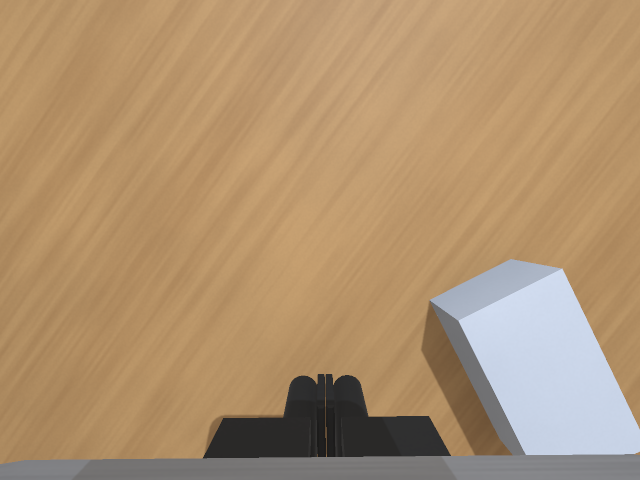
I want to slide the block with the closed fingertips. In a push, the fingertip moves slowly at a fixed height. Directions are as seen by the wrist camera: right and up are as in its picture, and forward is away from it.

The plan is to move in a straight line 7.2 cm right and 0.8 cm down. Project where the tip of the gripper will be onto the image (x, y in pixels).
(563, 424)

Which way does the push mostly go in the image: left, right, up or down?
right

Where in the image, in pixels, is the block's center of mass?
(526, 365)

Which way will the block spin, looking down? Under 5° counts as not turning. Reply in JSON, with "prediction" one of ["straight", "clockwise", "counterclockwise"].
{"prediction": "counterclockwise"}

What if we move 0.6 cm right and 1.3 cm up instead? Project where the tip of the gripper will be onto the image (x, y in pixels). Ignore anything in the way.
(344, 356)

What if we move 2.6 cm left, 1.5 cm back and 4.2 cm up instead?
(223, 267)
